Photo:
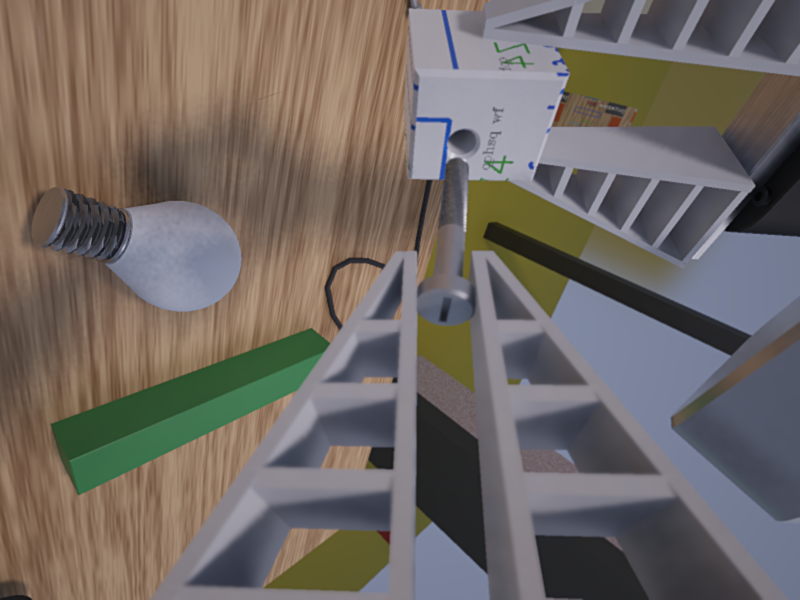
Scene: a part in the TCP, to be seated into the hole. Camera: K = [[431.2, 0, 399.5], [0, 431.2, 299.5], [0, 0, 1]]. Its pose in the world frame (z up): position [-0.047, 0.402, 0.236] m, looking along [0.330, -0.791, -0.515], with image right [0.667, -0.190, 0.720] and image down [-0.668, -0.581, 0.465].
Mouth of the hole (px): (462, 144)
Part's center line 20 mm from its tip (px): (451, 234)
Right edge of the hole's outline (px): (476, 141)
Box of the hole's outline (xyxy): [447, 131, 476, 157]
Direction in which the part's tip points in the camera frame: [0.13, -0.79, 0.60]
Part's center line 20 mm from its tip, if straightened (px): (468, 235)
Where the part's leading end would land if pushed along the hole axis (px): (453, 144)
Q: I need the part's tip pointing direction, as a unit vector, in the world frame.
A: [0.81, -0.04, -0.58]
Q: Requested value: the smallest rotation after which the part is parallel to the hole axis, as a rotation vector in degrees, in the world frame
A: [2, 9, 2]
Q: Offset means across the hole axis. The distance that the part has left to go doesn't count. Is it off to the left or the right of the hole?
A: left
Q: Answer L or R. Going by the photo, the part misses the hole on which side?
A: L
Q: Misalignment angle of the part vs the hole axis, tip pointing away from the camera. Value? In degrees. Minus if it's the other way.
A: +3
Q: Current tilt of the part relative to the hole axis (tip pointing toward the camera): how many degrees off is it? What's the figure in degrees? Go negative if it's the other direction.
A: -3
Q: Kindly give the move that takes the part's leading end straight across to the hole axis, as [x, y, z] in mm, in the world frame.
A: [1.3, -0.3, 1.3]
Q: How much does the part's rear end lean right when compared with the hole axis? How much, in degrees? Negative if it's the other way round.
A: -8
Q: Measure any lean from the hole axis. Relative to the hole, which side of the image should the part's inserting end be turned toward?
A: Left
